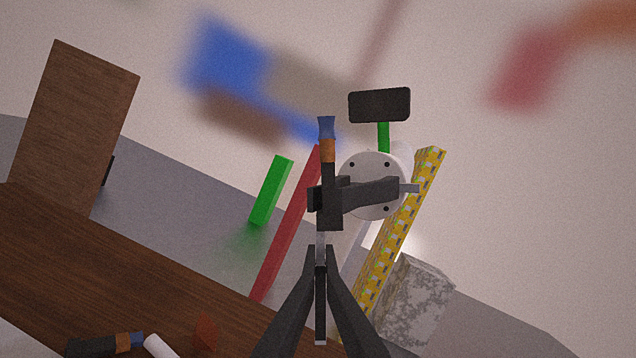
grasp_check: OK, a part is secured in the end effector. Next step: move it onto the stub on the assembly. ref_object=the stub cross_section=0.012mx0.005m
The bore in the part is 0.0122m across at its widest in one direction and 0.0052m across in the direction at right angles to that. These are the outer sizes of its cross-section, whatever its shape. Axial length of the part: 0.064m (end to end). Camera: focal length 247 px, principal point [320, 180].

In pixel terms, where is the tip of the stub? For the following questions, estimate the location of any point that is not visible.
[320, 229]

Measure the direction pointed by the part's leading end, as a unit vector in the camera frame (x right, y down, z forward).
[0.04, 0.99, 0.09]

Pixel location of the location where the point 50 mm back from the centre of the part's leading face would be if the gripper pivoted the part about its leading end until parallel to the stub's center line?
[329, 143]

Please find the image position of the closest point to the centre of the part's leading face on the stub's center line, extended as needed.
[320, 226]

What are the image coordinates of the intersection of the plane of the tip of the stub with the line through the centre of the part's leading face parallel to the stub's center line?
[329, 228]

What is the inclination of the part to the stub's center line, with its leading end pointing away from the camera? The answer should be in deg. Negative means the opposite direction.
2

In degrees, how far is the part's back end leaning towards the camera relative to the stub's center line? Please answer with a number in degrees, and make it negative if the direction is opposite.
2

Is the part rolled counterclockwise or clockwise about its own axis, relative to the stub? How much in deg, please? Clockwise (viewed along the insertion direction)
clockwise, 1 deg

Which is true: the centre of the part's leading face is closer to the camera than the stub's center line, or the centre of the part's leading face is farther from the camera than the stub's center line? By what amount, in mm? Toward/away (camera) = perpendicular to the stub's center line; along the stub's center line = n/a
Can't tell exactly from this view: somewhere between 3.0 mm closer and 8.0 mm farther. I'd look again from closer, or from another side.

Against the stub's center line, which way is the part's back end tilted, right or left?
left

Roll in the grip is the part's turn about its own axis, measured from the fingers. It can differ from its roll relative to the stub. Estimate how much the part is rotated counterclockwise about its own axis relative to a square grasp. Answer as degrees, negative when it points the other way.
24
